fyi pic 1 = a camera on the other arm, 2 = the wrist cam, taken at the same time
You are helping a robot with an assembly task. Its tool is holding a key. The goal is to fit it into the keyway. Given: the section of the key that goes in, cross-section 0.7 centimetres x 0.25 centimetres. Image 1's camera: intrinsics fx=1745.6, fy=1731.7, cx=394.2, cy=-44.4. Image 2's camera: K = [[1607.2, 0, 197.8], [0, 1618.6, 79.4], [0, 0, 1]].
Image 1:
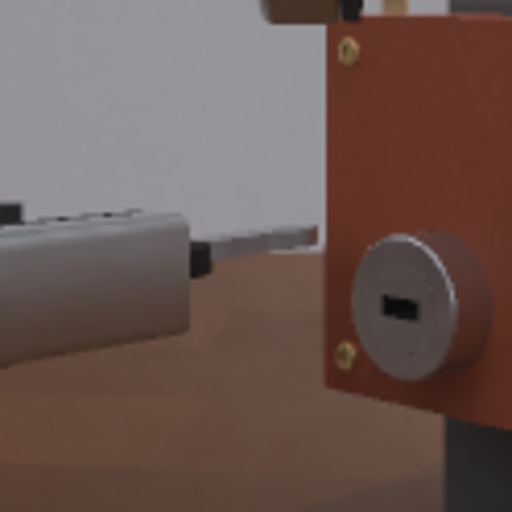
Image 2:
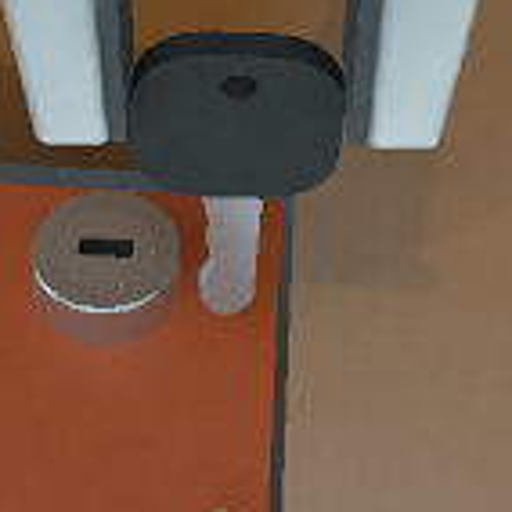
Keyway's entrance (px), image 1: (400,308)
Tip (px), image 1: (313,233)
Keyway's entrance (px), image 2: (105,247)
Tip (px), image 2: (224,305)
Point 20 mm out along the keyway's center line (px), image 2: (99,150)
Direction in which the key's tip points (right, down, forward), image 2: [-0.03, 0.68, 0.73]
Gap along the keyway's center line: 1.1 mm
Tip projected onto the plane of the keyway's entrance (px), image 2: (224,310)
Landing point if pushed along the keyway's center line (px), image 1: (319,233)
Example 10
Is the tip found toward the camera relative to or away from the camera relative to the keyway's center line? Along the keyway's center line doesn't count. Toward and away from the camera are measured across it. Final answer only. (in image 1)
Away
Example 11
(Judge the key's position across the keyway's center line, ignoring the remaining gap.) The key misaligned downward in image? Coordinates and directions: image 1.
No
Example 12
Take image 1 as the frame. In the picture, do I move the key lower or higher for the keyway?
Move it lower in the picture.
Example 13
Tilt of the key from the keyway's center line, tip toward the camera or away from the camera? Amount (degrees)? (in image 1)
Toward, 1°
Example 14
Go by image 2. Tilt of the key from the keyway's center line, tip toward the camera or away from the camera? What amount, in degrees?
Toward, 1°
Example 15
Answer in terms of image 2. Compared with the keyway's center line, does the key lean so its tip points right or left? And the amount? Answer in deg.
Left, 1°
